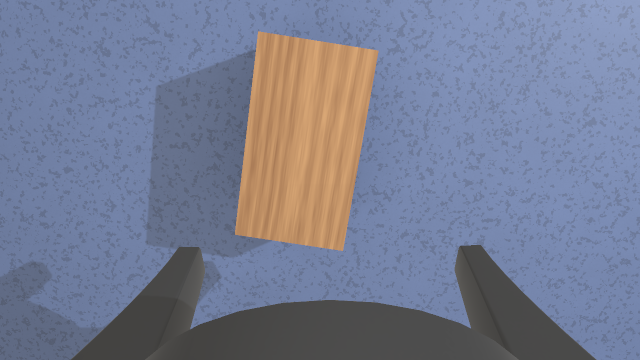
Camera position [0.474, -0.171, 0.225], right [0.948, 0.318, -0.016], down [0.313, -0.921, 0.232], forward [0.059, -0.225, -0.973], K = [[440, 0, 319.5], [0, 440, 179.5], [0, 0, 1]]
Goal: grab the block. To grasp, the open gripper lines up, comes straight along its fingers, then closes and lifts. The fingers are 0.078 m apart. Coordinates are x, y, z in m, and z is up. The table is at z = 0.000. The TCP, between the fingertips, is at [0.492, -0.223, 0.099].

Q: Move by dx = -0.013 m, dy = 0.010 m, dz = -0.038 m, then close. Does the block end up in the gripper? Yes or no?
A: No

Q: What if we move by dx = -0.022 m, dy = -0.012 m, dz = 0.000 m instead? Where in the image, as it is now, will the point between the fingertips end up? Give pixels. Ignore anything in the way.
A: [248, 269]

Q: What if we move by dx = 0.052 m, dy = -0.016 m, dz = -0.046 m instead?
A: [432, 284]
